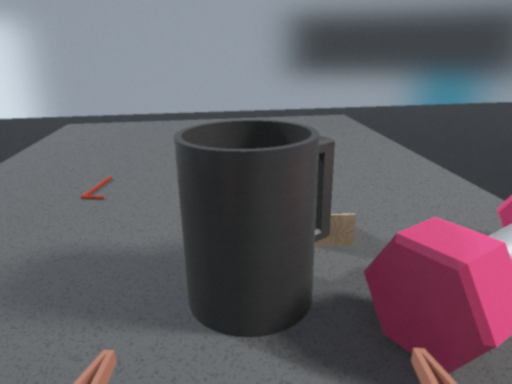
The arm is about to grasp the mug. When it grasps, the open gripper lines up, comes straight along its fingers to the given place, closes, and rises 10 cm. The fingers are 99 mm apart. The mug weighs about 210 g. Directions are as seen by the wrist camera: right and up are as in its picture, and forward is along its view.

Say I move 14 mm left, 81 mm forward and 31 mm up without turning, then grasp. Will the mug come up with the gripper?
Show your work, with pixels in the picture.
Open fingertips: (142, 235) and (326, 234)
Their height above the table: 44 mm
Way in: clear.
The fingers overlap it by 29 mm from their tips.
Width at the pads: 69 mm
Once gripped, the pads press on it about 10° from head-on.
Weight: about 210 g
Center of mass: (257, 226)
The pads can hold that.
Answer: Yes
